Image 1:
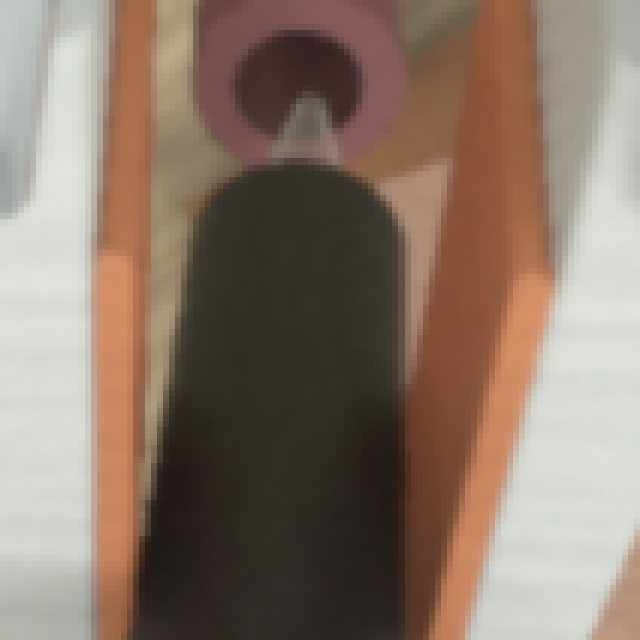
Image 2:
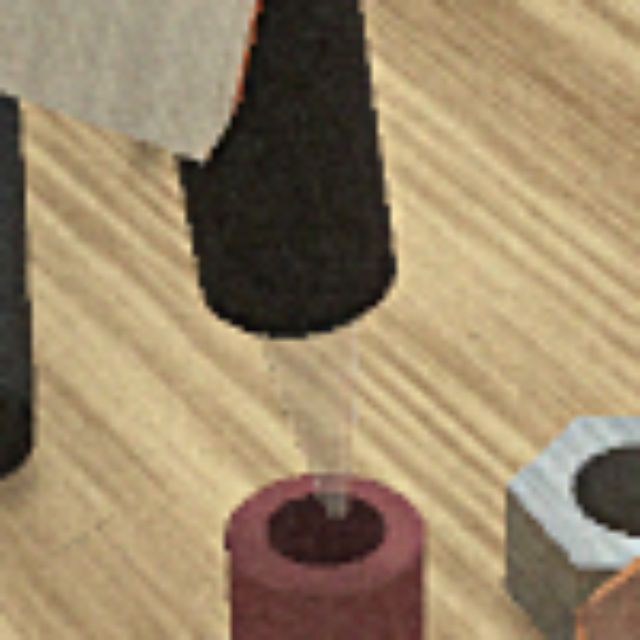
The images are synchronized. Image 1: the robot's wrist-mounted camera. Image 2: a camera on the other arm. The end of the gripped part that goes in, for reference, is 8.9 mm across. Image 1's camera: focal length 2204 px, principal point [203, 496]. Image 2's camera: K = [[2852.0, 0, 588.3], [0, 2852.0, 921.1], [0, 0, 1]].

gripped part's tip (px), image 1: [310, 106]
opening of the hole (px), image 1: [298, 87]
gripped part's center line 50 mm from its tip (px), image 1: [273, 536]
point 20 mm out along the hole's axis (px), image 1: [301, 253]
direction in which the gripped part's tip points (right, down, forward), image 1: [0.08, -0.60, 0.80]
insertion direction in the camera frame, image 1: [0.02, -0.67, 0.74]
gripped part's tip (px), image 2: [336, 509]
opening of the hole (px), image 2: [325, 529]
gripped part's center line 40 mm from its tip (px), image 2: [259, 36]
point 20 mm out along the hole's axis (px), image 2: [318, 304]
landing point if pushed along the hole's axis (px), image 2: [337, 523]
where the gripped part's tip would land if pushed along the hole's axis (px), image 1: [310, 96]

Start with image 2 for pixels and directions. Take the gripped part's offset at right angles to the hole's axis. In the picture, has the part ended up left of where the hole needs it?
No

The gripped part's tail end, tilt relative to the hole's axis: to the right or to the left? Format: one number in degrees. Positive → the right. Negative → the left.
-6.0

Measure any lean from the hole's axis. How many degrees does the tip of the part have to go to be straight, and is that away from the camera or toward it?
1.7°, toward the camera

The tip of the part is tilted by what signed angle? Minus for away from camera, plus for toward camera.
-1.7°

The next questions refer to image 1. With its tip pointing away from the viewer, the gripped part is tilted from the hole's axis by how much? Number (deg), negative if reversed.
5.5

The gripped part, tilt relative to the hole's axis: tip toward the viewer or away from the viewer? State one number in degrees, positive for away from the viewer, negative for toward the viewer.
5.5
